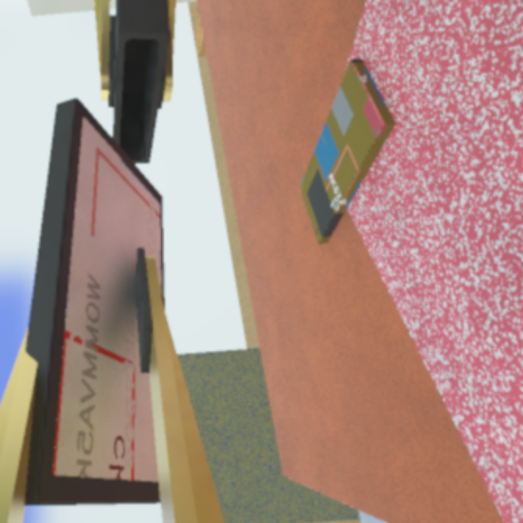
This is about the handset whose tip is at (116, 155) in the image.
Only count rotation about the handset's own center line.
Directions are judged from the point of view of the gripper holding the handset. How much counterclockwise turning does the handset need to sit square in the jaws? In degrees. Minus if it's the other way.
-29
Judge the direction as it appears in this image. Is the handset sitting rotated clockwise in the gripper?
no
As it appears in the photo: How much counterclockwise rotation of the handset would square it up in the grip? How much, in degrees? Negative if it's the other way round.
-29
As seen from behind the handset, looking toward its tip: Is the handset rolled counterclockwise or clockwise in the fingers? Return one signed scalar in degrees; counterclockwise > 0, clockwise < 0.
29
